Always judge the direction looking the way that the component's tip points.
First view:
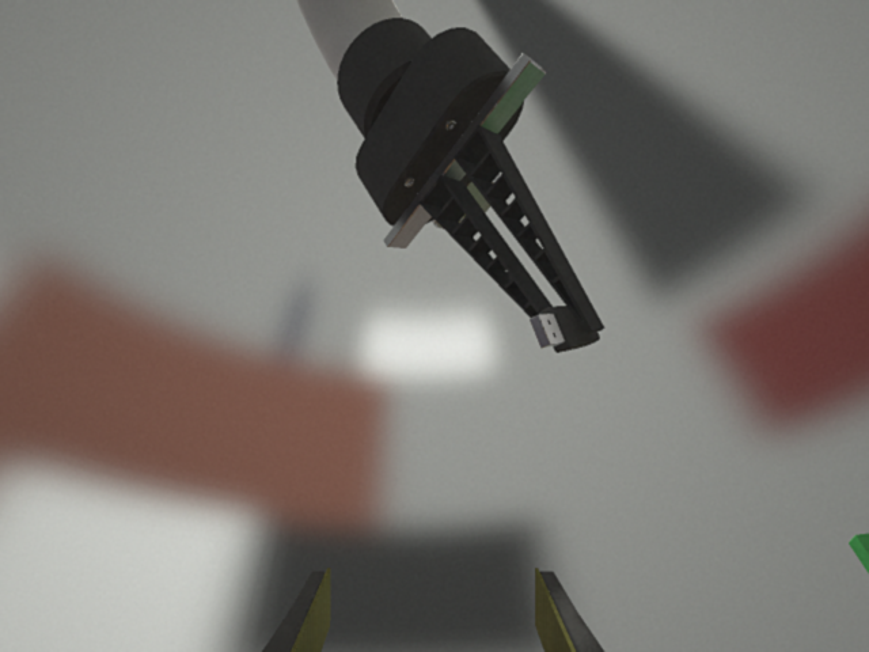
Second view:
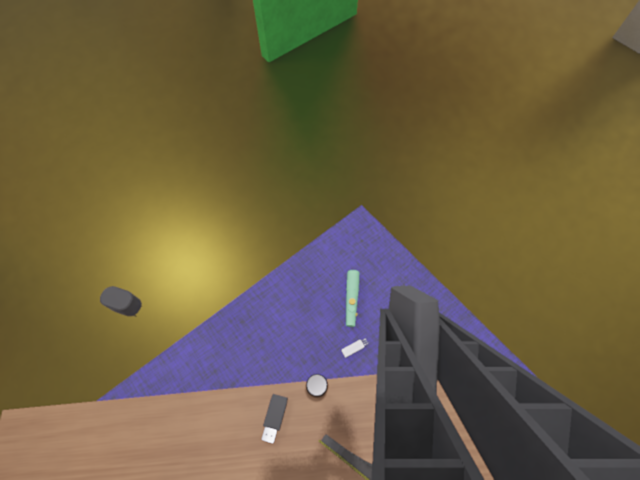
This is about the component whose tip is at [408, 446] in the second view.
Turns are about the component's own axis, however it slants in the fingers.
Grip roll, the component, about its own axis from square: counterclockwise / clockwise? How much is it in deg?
14° counterclockwise

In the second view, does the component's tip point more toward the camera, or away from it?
away
